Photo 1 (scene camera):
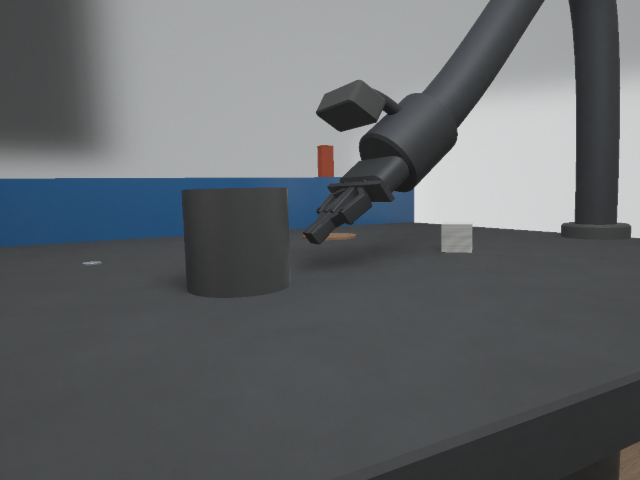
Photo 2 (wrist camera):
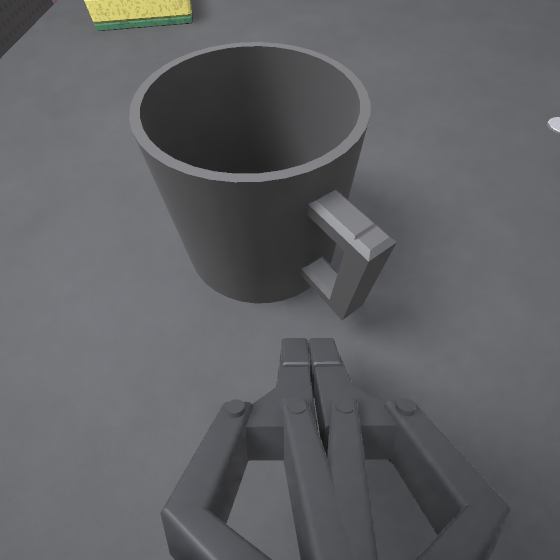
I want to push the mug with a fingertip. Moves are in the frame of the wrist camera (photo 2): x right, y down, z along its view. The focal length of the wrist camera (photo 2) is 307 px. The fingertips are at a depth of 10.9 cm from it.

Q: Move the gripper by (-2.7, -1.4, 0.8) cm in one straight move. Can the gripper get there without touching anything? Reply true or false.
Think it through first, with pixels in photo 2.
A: Path of the gripper's tip: (307, 354) to (234, 312)
Height above the table: 3.2 cm to 3.2 cm
Nothing is in the way.
Answer: true

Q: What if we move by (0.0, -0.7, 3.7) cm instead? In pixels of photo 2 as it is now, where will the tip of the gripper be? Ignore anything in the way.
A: (300, 322)

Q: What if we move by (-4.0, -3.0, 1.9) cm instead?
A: (207, 271)

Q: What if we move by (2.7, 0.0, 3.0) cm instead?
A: (359, 338)

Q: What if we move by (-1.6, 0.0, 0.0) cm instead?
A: (262, 354)

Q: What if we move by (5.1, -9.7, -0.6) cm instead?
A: (460, 71)

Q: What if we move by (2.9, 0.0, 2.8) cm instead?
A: (365, 339)

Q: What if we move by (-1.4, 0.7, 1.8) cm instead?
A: (270, 360)
